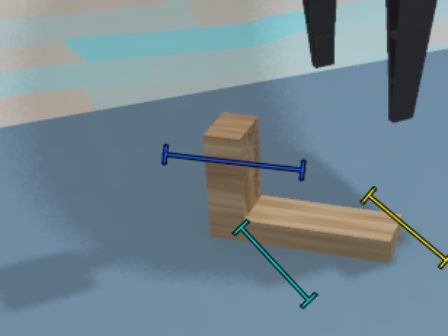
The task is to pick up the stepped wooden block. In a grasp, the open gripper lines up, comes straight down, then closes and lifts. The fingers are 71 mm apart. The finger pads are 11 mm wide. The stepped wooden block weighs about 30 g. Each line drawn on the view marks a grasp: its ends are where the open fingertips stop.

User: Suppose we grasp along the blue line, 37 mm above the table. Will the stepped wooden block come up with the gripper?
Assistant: Yes
